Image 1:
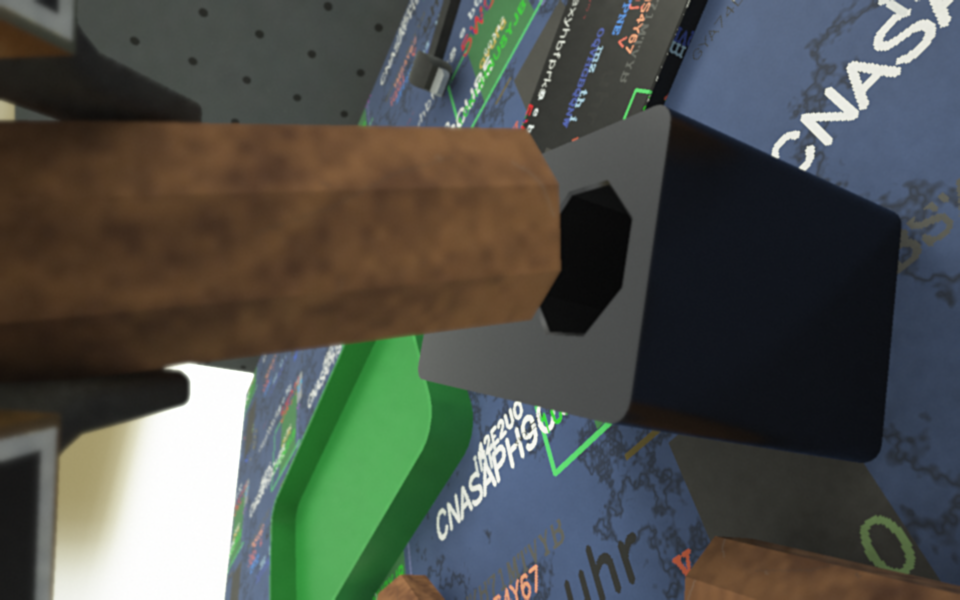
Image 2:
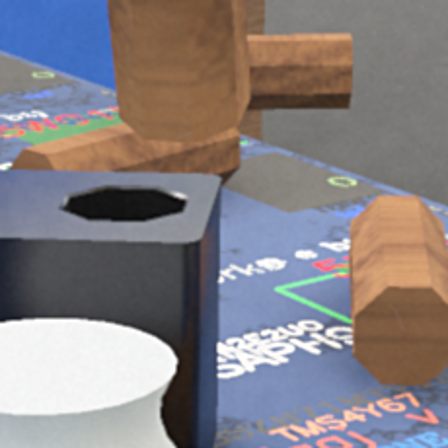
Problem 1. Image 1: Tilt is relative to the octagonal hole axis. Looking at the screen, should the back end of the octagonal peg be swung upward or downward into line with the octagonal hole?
upward
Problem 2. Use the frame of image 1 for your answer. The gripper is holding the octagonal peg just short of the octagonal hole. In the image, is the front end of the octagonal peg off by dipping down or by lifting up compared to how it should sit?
up
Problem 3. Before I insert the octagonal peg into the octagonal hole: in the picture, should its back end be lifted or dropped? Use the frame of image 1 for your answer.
Lifted
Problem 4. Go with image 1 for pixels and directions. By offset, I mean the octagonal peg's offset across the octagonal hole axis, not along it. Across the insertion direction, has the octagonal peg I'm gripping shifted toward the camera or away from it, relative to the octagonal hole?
It has shifted toward the camera.
